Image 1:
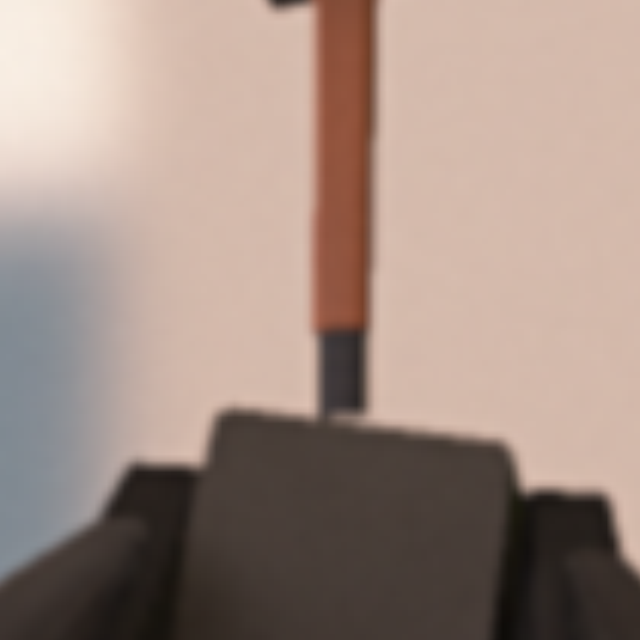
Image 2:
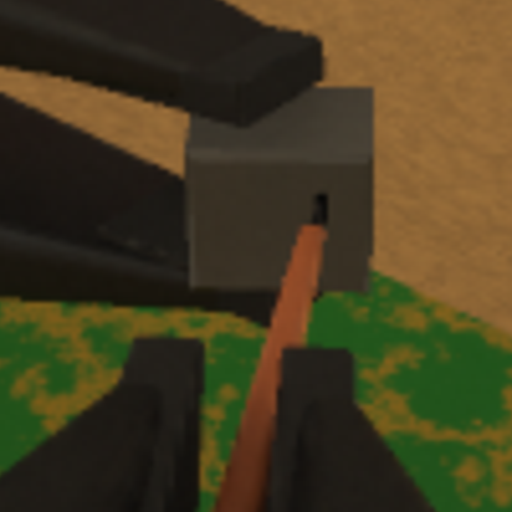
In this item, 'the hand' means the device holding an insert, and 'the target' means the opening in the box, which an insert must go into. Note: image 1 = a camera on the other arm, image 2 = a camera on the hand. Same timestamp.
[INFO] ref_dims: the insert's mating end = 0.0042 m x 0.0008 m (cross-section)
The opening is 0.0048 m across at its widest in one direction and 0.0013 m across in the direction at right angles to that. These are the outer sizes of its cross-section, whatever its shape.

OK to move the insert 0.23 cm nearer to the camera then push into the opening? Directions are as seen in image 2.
Not yet. That move goes the wrong way. Swing the insert's tail end 5.8° to the right and 8.8° further from the camera, pivoting on its leading end. Roll it 2.6° anticlockwise, as seen from its tail end. Move the insert 0.23 cm further from the camera. Then push it straight in.
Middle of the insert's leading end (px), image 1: [340, 416]
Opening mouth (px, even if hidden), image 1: [358, 479]
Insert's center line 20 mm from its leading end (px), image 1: [344, 177]
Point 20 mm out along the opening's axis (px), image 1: [401, 240]
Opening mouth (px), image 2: [321, 208]
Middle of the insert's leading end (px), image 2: [318, 215]
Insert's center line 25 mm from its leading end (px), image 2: [287, 333]
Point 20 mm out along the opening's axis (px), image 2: [316, 320]
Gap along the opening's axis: 0.46 cm
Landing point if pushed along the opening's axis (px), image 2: [319, 192]
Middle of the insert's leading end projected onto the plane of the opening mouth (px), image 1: [329, 475]
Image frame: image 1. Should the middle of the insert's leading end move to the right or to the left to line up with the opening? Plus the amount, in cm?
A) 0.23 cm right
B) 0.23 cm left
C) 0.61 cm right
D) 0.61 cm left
A
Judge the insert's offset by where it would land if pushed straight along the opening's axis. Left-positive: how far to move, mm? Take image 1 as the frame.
-2.3 mm
